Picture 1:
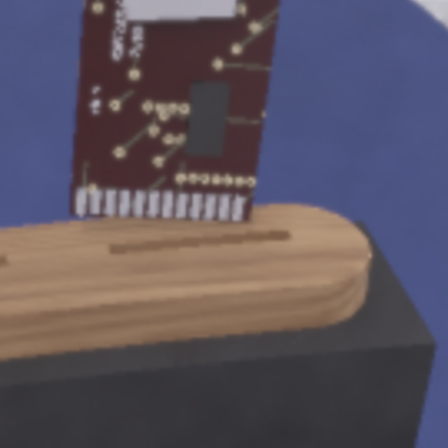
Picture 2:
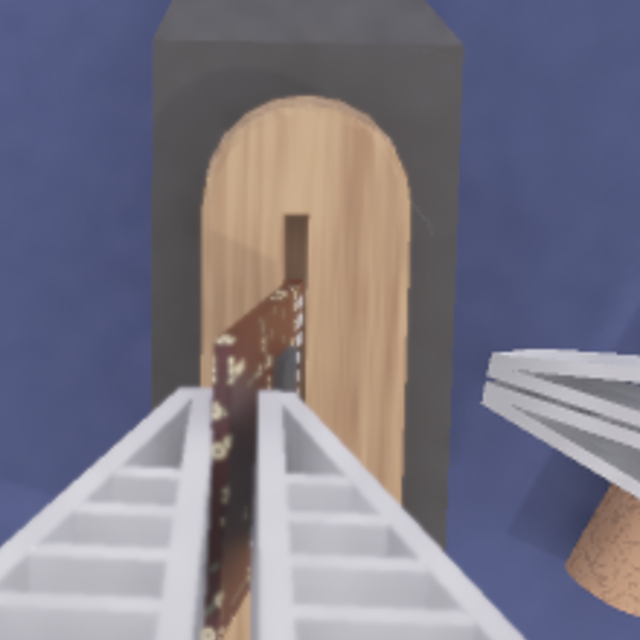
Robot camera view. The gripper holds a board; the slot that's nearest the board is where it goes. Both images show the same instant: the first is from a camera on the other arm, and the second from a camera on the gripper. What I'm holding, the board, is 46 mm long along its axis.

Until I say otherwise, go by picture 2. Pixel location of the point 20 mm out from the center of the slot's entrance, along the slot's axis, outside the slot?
(297, 389)
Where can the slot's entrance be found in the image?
(294, 334)
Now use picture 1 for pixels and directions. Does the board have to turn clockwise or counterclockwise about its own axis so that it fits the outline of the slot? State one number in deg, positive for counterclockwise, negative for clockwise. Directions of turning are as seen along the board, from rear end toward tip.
2
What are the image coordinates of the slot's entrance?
(201, 241)
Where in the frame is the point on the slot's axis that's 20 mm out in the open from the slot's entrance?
(203, 114)
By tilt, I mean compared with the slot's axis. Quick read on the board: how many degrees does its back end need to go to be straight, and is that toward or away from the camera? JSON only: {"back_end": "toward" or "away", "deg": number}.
{"back_end": "toward", "deg": 10}
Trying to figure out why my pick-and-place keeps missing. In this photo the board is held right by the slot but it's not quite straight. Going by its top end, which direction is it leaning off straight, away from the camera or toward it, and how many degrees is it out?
Away from the camera, 10°
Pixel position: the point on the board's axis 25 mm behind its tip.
(178, 43)
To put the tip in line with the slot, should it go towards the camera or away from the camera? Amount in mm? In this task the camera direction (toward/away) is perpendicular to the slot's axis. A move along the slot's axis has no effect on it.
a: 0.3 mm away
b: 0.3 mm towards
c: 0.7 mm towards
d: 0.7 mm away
d
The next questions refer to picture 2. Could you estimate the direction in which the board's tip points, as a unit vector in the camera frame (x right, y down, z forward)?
[0.14, -0.06, 0.99]
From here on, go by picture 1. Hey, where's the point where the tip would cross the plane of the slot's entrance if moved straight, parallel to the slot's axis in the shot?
(160, 243)
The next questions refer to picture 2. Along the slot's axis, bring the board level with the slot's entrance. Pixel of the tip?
(289, 387)
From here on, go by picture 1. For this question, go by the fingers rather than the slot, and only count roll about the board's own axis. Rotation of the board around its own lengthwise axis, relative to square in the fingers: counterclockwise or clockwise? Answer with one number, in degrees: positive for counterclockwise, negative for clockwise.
-1
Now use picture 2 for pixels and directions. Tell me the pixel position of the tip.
(290, 399)
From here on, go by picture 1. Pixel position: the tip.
(160, 217)
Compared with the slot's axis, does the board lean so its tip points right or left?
Left
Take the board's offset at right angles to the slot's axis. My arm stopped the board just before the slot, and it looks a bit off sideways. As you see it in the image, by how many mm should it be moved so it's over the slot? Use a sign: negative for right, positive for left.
-5.8 mm
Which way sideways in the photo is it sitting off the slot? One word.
left
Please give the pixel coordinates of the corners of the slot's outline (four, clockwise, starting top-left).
(107, 245), (288, 230), (293, 239), (110, 254)
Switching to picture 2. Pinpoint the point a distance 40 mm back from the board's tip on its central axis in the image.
(228, 478)
